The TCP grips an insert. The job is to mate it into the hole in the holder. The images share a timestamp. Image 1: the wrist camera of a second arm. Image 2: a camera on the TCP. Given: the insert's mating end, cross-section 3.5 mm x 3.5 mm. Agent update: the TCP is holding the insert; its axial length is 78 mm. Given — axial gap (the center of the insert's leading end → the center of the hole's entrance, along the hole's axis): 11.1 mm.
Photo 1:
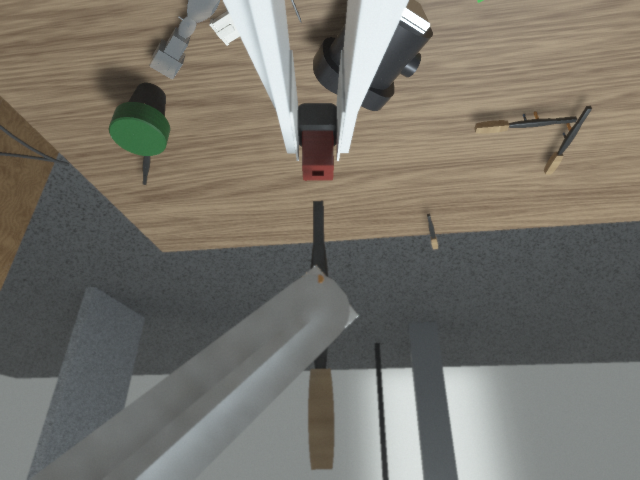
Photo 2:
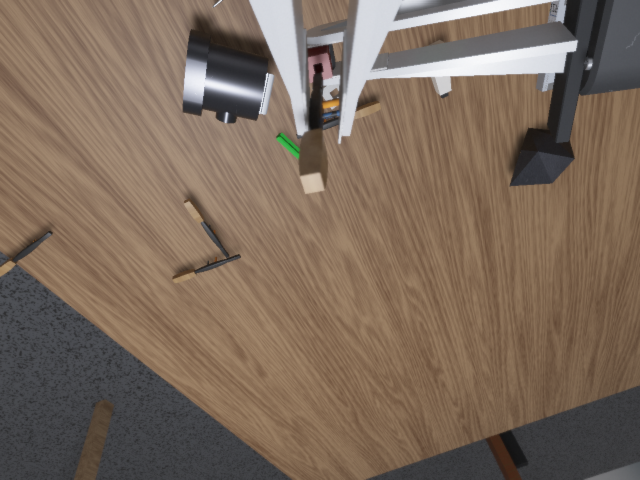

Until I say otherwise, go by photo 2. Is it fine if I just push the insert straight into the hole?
Yes. It's lined up and straight, so slide it straight in.
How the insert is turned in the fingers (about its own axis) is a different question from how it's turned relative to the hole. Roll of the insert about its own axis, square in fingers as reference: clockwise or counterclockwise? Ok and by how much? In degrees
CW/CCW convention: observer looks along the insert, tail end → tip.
Unclear from this view: probably between 0° and 29° counterclockwise. A closer look or another angle would help.
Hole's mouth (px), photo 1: [318, 173]
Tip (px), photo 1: [318, 202]
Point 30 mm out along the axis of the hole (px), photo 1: [318, 258]
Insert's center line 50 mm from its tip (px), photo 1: [320, 360]
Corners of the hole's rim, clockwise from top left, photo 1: [311, 170], [323, 170], [323, 176], [312, 176]
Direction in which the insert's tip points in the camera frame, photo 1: [-0.02, -0.95, 0.31]
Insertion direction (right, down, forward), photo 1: [-0.01, -0.95, 0.31]
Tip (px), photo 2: [318, 77]
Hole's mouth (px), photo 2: [318, 68]
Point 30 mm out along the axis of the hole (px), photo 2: [317, 95]
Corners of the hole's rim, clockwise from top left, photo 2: [312, 64], [321, 62], [324, 72], [314, 74]
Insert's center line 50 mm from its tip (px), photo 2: [315, 134]
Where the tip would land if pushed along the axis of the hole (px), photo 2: [318, 68]
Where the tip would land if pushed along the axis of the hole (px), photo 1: [317, 173]
